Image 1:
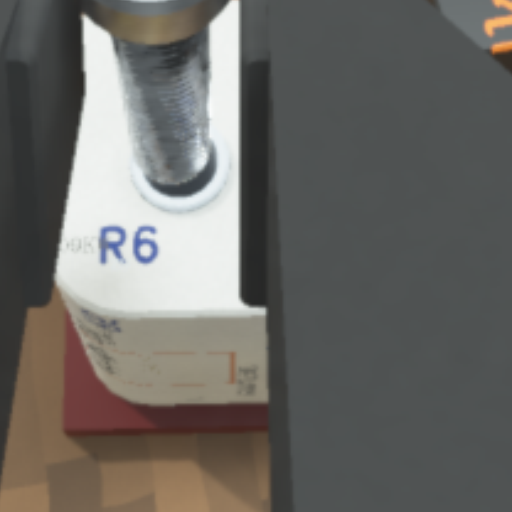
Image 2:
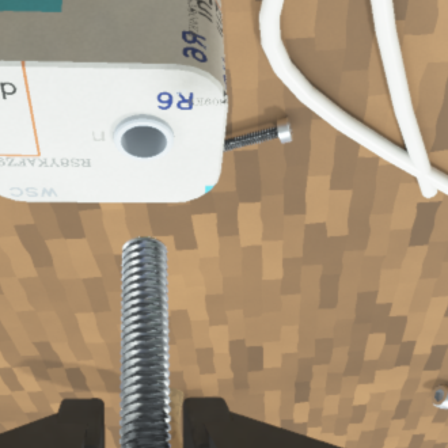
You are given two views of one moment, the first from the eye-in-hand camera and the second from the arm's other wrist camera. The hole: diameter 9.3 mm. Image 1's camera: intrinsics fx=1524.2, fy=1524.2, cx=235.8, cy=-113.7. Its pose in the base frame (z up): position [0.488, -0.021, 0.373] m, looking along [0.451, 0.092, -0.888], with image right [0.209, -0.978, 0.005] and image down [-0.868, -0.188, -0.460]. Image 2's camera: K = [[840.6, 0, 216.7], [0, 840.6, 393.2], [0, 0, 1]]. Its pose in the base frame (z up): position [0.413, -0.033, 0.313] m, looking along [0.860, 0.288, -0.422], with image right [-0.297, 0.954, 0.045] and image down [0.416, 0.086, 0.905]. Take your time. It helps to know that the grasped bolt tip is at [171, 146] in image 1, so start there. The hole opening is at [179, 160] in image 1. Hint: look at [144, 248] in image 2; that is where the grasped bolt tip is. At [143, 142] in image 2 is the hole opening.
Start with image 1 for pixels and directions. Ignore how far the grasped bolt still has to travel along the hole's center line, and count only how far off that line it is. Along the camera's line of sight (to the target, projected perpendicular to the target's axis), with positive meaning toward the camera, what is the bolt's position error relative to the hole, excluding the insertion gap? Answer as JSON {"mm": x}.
{"mm": 8.2}
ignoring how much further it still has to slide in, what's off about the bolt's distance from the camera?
it's too close
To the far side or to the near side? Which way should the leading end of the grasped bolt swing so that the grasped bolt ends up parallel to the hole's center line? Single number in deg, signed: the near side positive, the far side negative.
2
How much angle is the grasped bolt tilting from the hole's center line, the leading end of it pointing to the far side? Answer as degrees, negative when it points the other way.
2
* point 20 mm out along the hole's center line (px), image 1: [174, 104]
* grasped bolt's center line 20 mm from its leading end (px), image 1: [165, 83]
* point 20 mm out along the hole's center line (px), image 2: [144, 224]
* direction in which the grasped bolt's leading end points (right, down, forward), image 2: [-0.04, -0.89, 0.46]
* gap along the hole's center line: 31.1 mm
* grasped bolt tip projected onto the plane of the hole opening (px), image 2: [143, 111]
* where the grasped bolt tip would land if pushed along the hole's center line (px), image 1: [180, 228]
